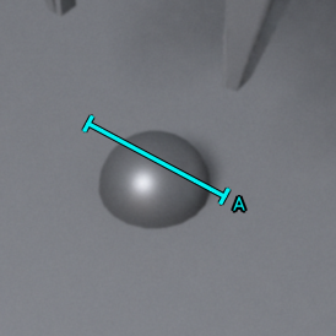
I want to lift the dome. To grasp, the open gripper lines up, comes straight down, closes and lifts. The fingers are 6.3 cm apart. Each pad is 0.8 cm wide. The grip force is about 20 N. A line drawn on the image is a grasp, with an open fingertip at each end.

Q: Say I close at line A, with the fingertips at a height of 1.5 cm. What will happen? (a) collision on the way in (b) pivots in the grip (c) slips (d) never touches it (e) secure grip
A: c
